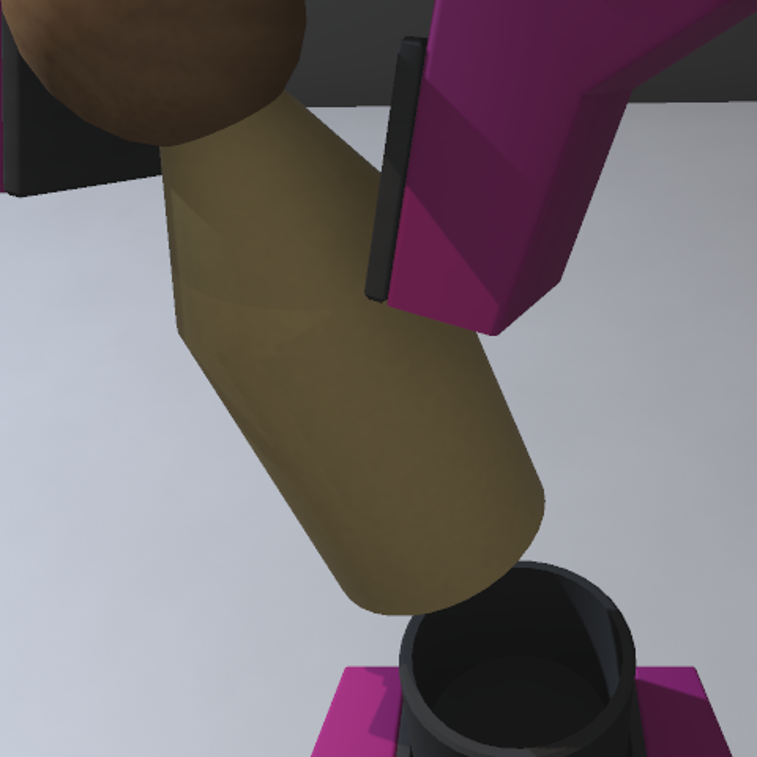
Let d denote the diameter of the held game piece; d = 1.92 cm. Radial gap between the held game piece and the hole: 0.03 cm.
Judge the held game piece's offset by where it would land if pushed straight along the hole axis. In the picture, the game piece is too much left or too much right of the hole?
Too much left
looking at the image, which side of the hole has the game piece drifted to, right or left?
left
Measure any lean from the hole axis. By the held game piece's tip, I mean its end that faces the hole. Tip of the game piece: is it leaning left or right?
Right.
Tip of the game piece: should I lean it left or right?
Left.
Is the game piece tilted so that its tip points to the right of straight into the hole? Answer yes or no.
yes
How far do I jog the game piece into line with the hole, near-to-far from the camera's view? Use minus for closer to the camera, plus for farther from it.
-2 mm
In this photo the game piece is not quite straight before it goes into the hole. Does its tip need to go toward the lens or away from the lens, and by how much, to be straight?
Away from the lens, 7°
